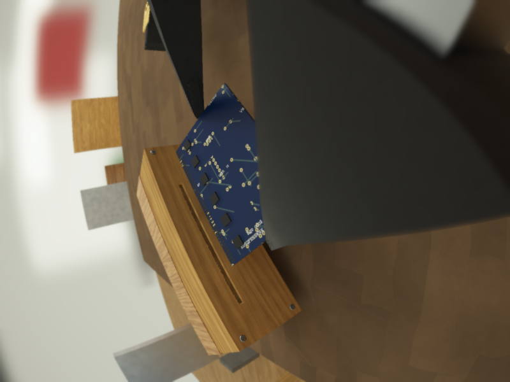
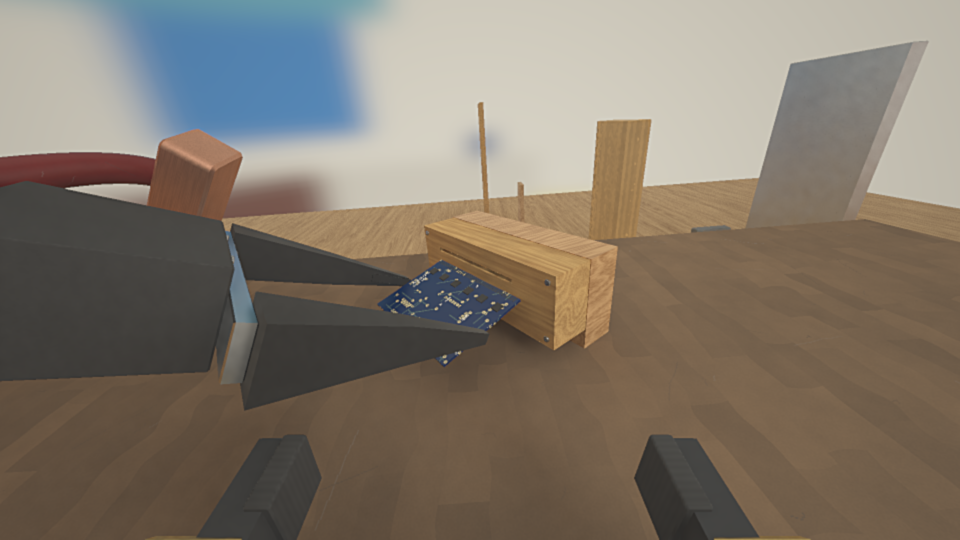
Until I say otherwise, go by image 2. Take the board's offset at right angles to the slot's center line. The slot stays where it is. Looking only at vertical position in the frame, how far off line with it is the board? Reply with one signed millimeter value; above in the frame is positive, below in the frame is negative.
-10.7 mm
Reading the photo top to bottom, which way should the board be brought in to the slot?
Toward the top
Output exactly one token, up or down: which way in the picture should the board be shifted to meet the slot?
up
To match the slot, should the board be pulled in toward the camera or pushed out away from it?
Pushed out
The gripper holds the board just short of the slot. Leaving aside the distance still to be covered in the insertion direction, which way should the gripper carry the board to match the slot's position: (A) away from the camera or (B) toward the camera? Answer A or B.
A
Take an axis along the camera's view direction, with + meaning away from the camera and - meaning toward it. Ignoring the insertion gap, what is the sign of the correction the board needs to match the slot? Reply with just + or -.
+
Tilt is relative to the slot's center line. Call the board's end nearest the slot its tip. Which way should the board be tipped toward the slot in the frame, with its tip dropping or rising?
dropping
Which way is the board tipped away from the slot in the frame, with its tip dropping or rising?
rising
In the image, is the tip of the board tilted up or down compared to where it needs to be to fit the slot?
up
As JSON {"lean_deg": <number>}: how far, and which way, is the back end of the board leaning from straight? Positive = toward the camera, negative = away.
{"lean_deg": -8}
